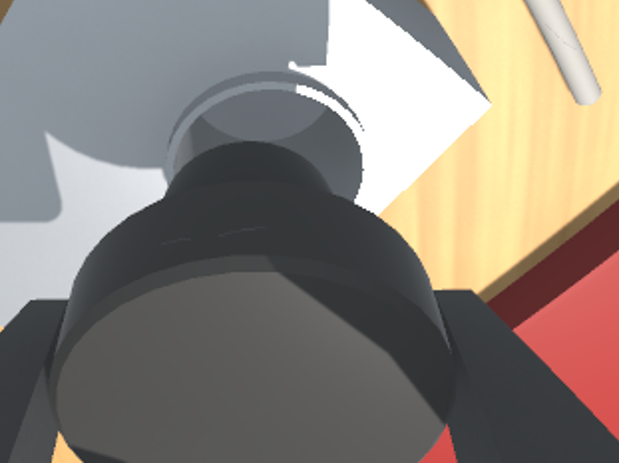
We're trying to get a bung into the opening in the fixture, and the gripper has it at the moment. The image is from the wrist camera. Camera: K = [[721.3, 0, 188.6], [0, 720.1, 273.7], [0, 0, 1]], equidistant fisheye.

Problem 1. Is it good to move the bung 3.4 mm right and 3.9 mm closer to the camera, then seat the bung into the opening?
Not yet. That move goes the wrong way. Swing the bung's back end 2° farther from the camera, pivoting on its leading end. Shift the bung 3.4 mm right and 3.9 mm farther from the camera. Then push it straight in.
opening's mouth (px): (269, 174)
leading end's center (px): (248, 216)
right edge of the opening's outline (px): (363, 170)
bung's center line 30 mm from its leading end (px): (252, 374)
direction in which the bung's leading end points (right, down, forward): [0.05, -0.64, 0.77]
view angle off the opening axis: 34°
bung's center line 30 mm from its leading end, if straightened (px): (251, 381)
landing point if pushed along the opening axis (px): (247, 155)
